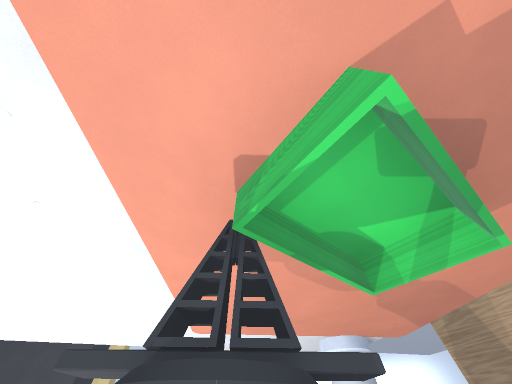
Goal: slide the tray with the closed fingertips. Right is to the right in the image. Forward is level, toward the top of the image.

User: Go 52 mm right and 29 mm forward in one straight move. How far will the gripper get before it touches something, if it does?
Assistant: About 6 mm
